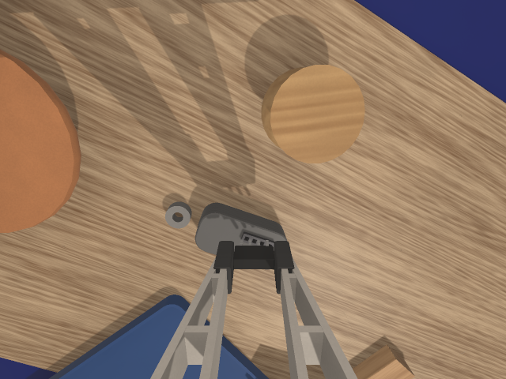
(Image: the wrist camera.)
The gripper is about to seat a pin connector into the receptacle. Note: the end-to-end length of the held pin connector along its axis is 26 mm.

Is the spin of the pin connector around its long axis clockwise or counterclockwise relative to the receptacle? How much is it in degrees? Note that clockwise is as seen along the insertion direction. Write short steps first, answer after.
Across its leading end, its midline runs from (240, 240) to (268, 241)
Matched to the receptacle, that would run from (241, 236) to (267, 245)
So it's rolled about 22° counterclockwise
Answer: counterclockwise, 22°

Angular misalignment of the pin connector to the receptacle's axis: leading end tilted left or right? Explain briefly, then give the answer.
Leading end at (254, 240)
20 mm back along its center line: (254, 258)
If it were straight, that would be at (256, 259)
The difference has a component of 2.8 px left
At about 1.87 px/mm, that's 2.8 / 1.87 = 1.5 mm
Its back end leans asin(1.5 / 20) = 4° that way, so its leading end points right
Answer: right

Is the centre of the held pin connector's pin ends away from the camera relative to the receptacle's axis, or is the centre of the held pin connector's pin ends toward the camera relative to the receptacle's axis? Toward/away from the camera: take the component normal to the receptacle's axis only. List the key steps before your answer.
Leading end at (254, 240), receptacle at (258, 242)
Gap along the axis ≈ 5.0 mm
Pushed straight in, it lands at (253, 237)
Its miss has a component of 6.1 px toward the camera
Scale that way ≈ 1.43 px/mm
Offset = 6.1 / 1.43 = 4.3 mm
Answer: toward

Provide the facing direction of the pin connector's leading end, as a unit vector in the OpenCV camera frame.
[0.01, -0.32, 0.95]

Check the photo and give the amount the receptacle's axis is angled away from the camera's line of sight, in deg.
29°

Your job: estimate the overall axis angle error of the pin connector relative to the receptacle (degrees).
5°
